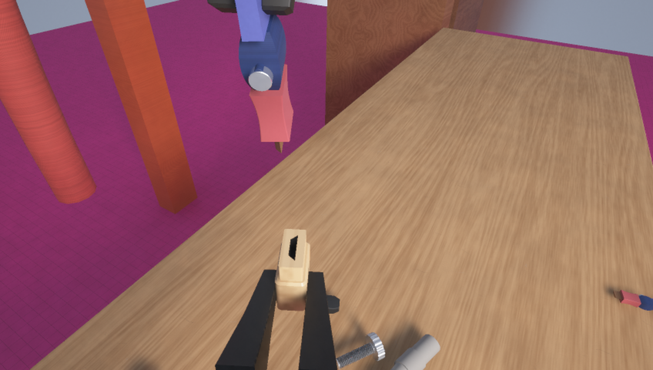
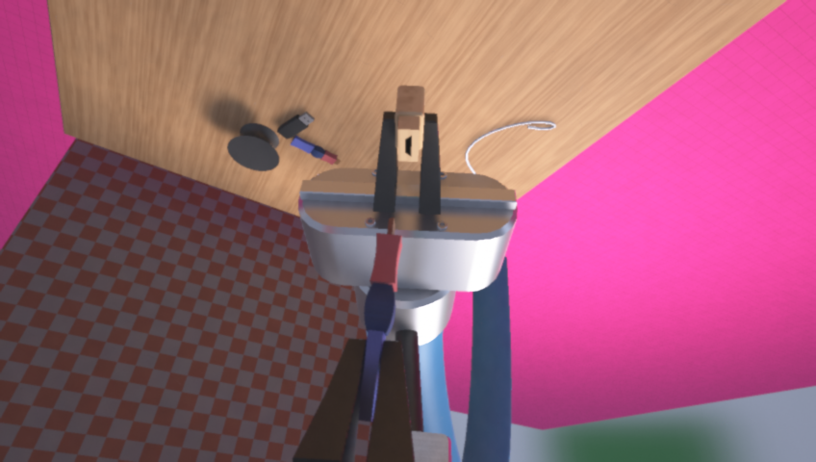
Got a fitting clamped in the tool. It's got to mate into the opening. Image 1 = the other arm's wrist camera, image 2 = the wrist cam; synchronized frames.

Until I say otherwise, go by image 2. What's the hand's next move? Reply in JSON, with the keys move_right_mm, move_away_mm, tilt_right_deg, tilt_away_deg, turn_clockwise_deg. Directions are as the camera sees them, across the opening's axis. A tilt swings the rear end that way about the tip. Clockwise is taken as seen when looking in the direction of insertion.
{"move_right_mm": 3.9, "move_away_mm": 5.4, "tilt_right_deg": 3, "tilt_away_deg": -14, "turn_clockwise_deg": 0}

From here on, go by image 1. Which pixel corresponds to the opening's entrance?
x=293, y=247

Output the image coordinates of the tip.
x=280, y=141

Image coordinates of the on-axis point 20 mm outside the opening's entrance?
x=292, y=205

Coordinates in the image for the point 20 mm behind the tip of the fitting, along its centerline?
x=269, y=84

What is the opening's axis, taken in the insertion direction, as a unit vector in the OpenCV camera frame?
[-0.04, 0.78, 0.62]

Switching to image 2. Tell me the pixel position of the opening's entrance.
x=408, y=146

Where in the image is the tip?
x=392, y=222

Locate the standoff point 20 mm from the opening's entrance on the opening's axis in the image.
x=405, y=186

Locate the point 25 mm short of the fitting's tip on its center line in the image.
x=382, y=297

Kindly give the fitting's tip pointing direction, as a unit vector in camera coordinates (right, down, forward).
[0.11, -0.94, 0.33]

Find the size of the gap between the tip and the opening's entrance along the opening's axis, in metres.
0.0400

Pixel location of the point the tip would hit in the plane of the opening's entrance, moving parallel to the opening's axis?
x=399, y=135

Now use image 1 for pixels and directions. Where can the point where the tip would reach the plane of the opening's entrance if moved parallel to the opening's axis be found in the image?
x=284, y=235

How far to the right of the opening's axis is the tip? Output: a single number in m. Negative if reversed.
-0.0028

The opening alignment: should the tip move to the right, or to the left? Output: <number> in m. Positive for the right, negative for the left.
0.0028
